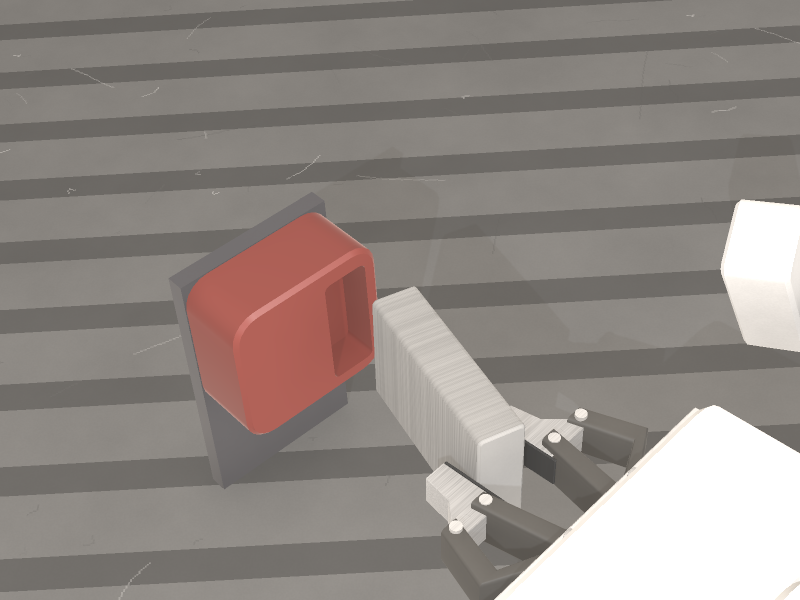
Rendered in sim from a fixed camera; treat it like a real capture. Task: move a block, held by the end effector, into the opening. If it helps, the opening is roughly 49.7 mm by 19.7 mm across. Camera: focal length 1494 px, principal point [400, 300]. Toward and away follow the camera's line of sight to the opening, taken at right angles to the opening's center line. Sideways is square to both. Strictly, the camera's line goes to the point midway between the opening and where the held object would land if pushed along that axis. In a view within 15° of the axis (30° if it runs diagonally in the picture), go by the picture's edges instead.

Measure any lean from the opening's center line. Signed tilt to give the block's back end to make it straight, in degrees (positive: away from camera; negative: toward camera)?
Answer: +8°

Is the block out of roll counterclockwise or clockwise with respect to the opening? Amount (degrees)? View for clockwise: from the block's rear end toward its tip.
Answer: Clockwise, 2 degrees

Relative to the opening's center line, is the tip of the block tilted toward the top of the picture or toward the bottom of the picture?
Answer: Up

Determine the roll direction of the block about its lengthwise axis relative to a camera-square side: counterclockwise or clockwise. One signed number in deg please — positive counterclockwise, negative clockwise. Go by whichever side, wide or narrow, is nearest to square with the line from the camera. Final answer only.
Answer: -24
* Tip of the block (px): [395, 338]
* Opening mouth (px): [349, 322]
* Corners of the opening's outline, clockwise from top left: [324, 288], [364, 263], [372, 353], [335, 379]
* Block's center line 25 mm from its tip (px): [426, 380]
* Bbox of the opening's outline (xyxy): [324, 263, 372, 379]
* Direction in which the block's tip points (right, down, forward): [-0.46, -0.60, 0.65]
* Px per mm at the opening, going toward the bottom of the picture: 2.6
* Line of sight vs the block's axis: 50 degrees
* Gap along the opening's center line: 21.4 mm
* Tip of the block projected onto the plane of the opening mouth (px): [358, 310]
